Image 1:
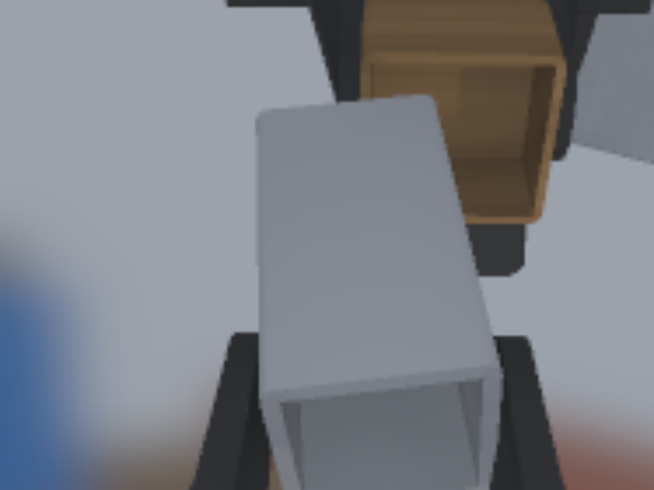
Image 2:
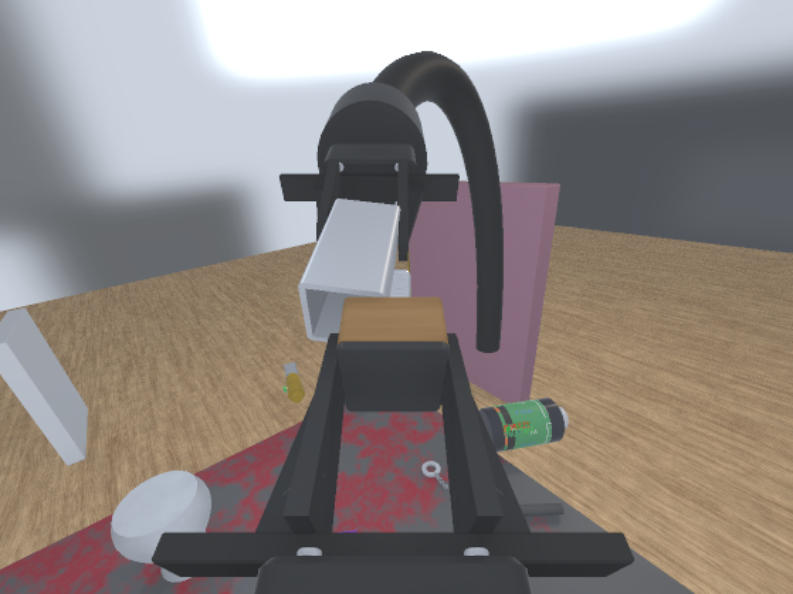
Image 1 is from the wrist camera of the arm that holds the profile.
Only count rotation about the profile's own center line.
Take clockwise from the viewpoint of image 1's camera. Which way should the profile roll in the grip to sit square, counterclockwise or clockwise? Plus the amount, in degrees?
clockwise, 4°
